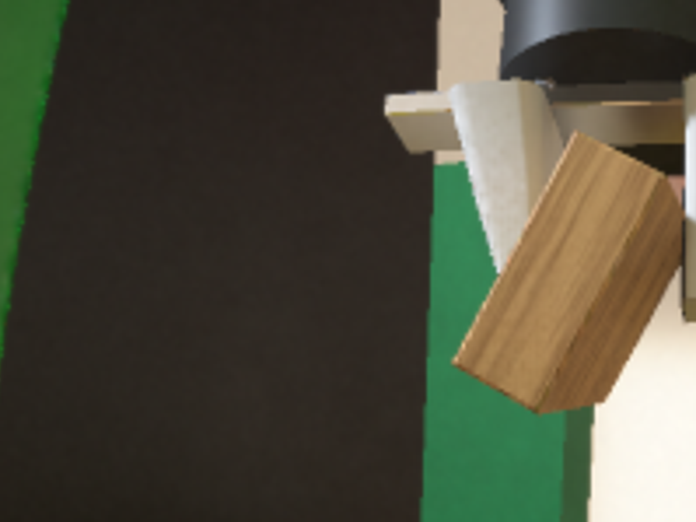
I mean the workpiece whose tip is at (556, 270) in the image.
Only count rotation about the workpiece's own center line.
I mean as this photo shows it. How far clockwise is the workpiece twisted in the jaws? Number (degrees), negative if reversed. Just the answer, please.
28
